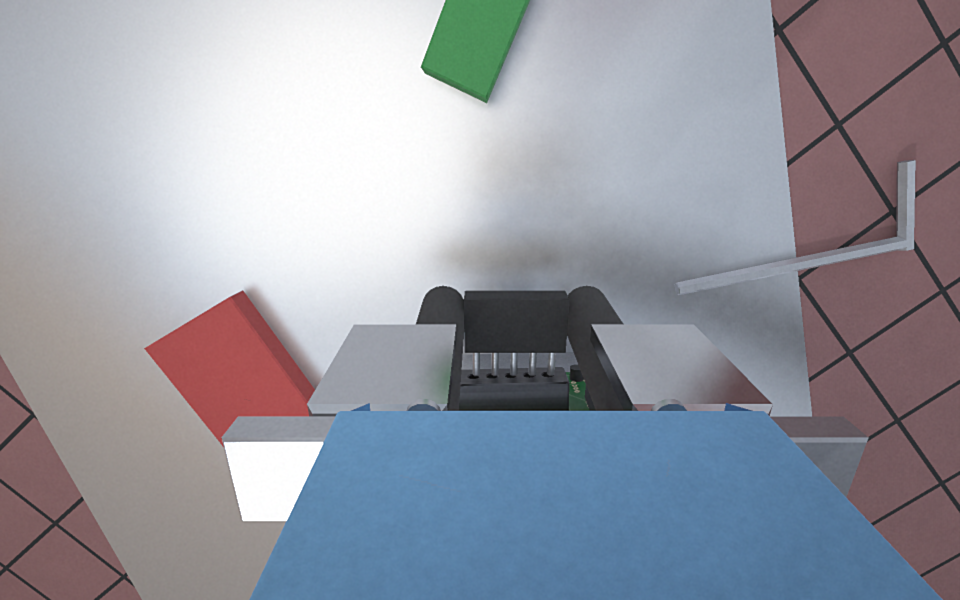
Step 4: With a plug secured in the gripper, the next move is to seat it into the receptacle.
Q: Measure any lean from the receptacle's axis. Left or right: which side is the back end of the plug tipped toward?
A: Right

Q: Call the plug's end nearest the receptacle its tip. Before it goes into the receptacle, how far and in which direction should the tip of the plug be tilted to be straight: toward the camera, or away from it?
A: 6.1° toward the camera

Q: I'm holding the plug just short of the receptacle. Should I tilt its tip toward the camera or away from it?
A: Toward the camera.

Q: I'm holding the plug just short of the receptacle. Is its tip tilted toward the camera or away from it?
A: Away from the camera.

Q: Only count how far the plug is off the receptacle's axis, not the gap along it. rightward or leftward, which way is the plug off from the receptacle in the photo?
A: rightward

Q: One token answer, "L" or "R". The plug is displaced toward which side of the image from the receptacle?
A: R

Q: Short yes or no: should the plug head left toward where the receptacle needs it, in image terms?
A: Yes
